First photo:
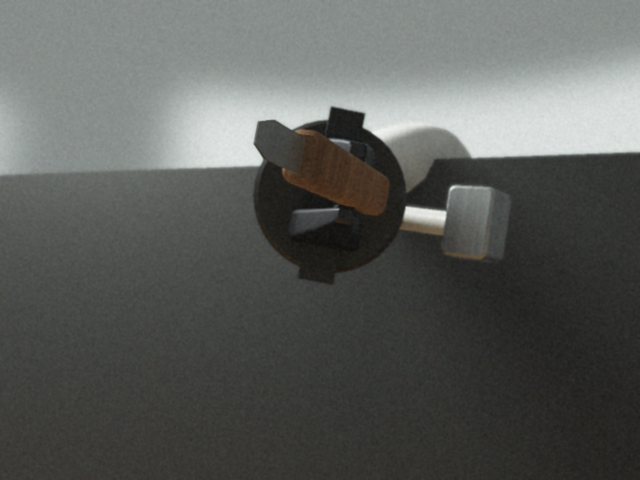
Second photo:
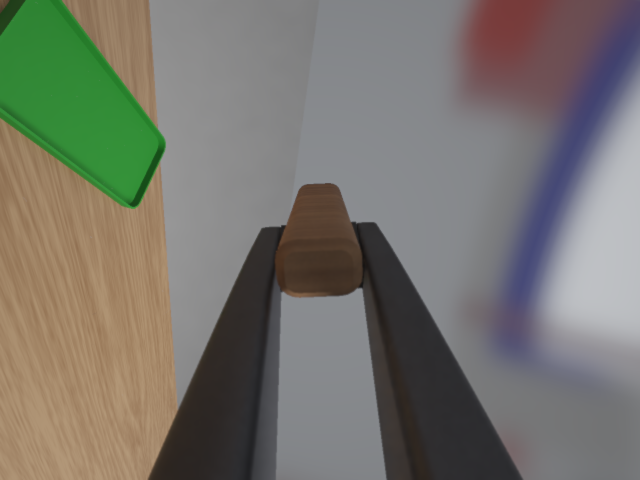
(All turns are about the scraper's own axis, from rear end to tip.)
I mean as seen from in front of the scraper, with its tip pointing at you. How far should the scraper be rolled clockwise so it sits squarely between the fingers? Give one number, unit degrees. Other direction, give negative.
0

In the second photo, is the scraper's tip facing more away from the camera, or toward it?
Away

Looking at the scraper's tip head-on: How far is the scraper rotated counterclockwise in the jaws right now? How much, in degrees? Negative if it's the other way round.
0
